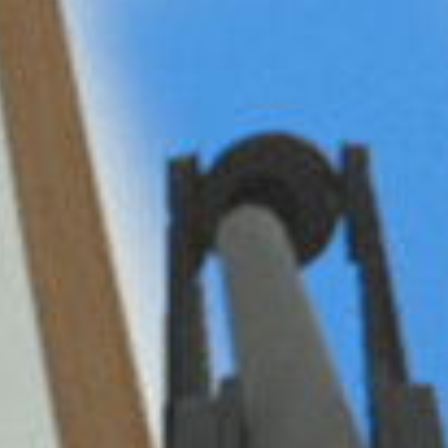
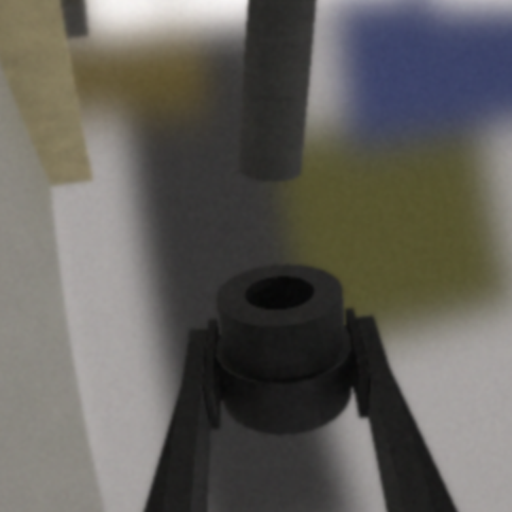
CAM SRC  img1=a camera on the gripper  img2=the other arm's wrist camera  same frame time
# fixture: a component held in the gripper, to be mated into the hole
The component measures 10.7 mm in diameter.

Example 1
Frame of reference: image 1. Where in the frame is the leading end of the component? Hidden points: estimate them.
(250, 240)
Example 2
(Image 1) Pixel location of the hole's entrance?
(263, 211)
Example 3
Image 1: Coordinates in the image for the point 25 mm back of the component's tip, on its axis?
(260, 278)
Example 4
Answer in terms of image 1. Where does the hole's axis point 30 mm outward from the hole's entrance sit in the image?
(246, 231)
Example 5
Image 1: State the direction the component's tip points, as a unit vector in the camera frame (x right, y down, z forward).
[-0.04, -0.04, 1.00]
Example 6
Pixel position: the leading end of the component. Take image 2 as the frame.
(269, 168)
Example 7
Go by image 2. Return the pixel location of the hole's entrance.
(279, 292)
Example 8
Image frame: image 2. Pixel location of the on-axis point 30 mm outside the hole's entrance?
(267, 134)
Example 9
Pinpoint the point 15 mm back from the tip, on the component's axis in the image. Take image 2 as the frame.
(276, 81)
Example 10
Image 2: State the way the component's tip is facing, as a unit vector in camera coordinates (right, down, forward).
[-0.07, 0.92, 0.38]
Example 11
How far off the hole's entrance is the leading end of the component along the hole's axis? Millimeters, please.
24.6 mm
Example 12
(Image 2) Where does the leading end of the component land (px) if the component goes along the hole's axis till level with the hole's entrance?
(279, 297)
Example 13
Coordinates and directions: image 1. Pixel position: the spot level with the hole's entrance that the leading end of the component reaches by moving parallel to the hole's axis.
(263, 222)
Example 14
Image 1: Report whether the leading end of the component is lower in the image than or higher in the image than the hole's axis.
Lower
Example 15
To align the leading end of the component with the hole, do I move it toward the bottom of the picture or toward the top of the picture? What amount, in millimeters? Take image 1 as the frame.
1.9 mm up
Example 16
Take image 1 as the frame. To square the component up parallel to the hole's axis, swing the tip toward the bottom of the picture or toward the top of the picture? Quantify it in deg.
5 degrees down
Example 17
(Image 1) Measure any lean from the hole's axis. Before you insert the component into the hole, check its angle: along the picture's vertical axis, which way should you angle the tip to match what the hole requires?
Down
